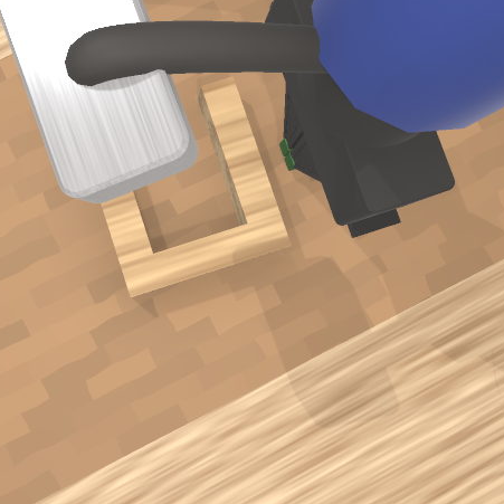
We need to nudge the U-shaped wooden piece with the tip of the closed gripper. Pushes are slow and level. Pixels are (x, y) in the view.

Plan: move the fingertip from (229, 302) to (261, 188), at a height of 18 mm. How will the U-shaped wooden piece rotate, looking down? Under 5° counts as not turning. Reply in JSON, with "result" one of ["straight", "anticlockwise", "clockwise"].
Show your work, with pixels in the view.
In the view, it goes mostly up.
The center of mass is at (186, 203).
The push's line passes right of the center of mass.
Pushing up, right of the center of mass, turns it counterclockwise.
Answer: {"result": "anticlockwise"}
